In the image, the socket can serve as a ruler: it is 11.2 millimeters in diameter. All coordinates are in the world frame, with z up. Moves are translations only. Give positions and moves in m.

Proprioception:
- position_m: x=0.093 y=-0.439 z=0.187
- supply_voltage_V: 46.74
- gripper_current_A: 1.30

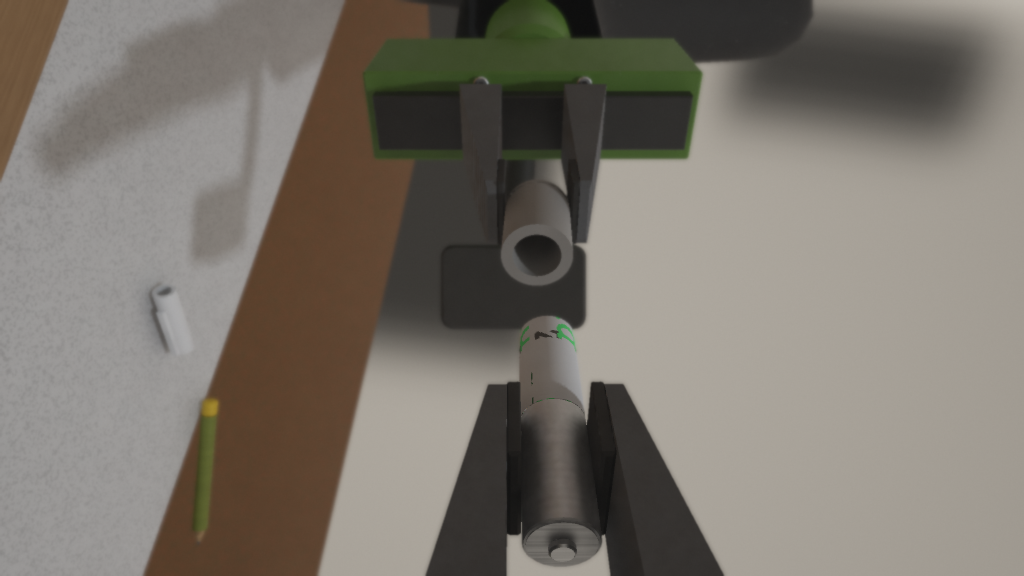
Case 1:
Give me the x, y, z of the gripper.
x=0.093 y=-0.439 z=0.187

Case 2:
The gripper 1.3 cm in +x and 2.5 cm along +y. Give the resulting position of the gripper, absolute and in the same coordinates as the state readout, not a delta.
x=0.106 y=-0.414 z=0.187
